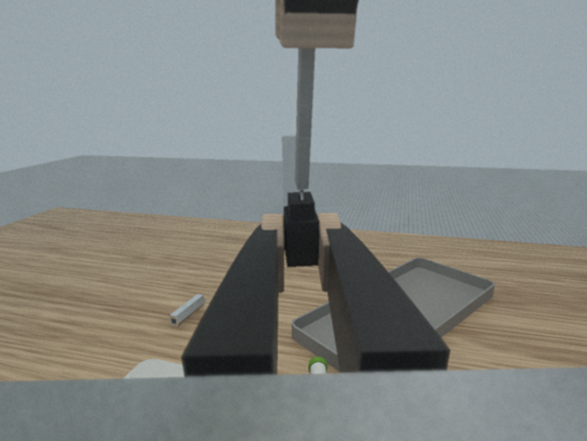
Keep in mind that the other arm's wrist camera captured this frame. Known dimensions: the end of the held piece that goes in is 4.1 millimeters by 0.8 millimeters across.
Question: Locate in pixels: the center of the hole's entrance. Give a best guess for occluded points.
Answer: (300, 197)

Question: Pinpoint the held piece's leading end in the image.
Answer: (301, 197)

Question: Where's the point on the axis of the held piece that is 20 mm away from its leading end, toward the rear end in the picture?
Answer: (303, 140)

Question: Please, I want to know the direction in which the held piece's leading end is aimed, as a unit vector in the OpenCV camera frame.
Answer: [-0.02, 0.85, 0.53]

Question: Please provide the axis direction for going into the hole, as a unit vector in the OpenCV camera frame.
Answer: [0.01, 0.91, 0.41]

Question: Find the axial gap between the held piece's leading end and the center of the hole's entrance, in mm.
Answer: 2

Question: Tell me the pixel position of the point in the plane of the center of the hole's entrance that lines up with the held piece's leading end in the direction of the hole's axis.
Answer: (301, 203)

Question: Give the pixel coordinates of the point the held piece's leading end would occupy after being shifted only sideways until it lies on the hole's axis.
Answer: (300, 191)

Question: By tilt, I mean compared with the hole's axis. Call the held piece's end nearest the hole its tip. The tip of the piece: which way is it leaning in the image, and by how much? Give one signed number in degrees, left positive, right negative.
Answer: 1.8°

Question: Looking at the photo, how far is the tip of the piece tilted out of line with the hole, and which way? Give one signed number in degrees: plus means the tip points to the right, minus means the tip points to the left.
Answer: -1.8°

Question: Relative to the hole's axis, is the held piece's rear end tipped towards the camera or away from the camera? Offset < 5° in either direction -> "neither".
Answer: towards

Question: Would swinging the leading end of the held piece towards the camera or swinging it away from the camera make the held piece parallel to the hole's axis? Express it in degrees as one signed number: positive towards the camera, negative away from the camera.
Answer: 7.4

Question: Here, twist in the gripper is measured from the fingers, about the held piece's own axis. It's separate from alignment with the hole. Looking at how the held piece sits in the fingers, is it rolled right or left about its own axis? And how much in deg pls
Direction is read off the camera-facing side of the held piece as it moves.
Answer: Hard to tell from this view: somewhere between 34.0° left and 5.0° right. I'd look again from closer, or from another side.

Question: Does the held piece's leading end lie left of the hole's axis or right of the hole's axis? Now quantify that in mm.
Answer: 0 mm

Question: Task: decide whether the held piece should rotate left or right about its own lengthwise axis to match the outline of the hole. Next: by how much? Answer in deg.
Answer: Unclear from this view: probably between 10.0° left and 29.0° right. A closer look or another angle would help.

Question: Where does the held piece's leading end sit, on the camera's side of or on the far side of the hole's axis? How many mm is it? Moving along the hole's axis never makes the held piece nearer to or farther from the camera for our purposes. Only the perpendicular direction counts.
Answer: 5 mm to the camera's side

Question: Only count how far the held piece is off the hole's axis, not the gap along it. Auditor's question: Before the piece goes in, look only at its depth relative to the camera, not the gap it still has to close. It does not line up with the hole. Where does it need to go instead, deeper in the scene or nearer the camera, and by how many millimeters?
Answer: Deeper in the scene, 5 mm

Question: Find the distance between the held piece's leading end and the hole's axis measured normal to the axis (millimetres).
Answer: 5
